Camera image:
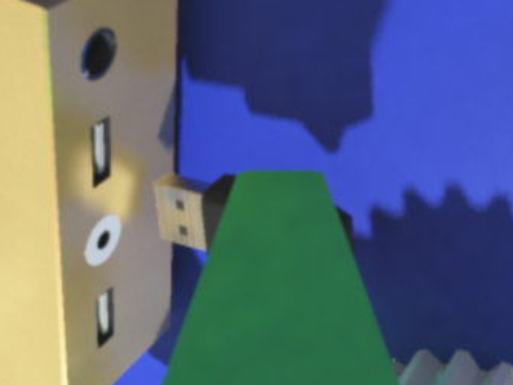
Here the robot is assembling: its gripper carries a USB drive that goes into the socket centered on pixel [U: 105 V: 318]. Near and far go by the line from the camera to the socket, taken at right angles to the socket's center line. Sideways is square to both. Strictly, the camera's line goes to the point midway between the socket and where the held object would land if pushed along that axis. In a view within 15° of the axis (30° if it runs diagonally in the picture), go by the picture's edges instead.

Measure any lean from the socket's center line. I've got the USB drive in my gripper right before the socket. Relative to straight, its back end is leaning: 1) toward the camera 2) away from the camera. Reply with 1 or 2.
1
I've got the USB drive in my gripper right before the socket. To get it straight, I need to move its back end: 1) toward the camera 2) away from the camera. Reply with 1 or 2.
2
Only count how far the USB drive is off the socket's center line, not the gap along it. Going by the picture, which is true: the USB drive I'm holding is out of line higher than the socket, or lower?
higher
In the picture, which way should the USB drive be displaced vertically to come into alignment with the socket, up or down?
Down
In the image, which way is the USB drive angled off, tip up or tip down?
Tip down
